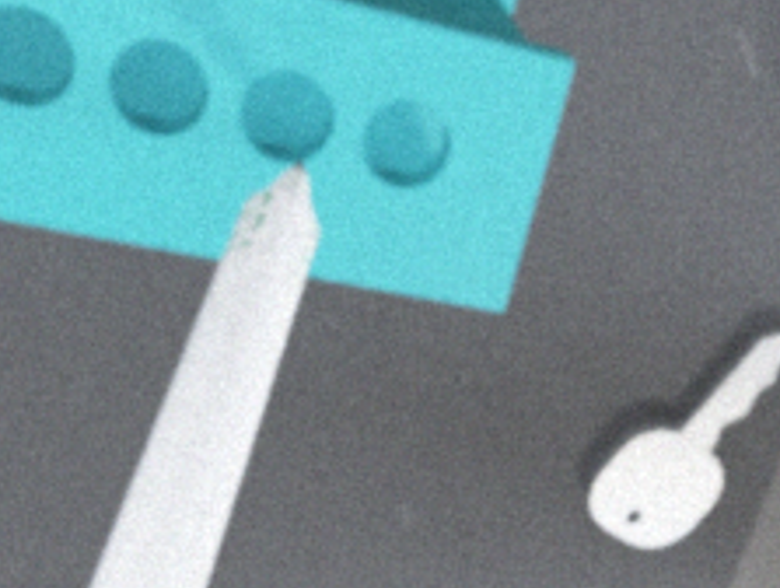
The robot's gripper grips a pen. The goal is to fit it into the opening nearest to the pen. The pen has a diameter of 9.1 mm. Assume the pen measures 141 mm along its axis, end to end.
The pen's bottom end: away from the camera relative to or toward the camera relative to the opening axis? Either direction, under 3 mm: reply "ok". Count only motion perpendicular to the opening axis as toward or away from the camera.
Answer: Away
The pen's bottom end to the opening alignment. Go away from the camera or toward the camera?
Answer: Toward
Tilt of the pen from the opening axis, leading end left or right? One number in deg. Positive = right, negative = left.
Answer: 17
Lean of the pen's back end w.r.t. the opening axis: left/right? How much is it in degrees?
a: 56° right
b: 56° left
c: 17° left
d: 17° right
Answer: c
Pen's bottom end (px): (300, 164)
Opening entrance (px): (287, 117)
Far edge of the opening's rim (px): (301, 162)
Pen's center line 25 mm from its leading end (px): (266, 259)
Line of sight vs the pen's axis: 28°
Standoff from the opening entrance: 3.2 mm
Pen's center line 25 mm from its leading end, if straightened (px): (328, 250)
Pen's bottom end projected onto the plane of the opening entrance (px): (297, 154)
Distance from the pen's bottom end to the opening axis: 4.9 mm
